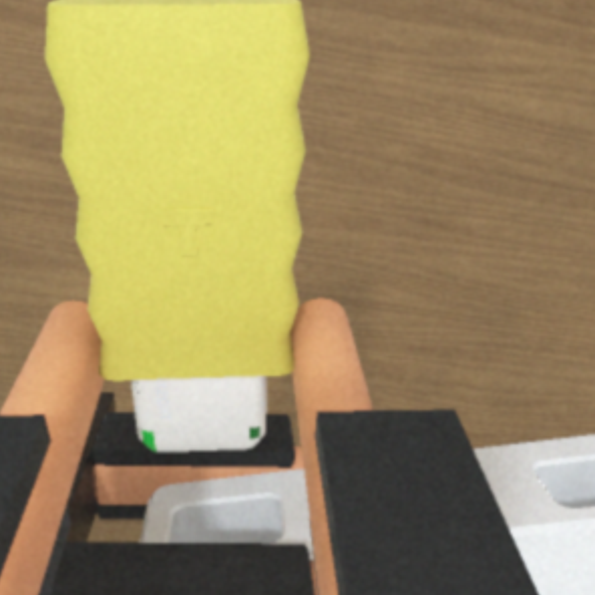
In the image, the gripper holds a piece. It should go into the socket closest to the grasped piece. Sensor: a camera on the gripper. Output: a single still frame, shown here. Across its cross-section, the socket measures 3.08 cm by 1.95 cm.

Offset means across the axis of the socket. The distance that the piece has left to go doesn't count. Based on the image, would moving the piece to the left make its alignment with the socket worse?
Yes

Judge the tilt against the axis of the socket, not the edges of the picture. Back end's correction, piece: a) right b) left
b

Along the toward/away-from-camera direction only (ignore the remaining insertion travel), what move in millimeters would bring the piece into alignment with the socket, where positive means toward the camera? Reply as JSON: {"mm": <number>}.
{"mm": -2}

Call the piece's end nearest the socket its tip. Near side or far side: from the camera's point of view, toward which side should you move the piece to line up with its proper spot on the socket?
Far side

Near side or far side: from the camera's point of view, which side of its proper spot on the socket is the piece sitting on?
Near side

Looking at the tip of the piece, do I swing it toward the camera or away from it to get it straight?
Toward

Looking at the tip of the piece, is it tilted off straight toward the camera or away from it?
Away

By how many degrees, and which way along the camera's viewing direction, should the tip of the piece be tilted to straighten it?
10° toward the camera
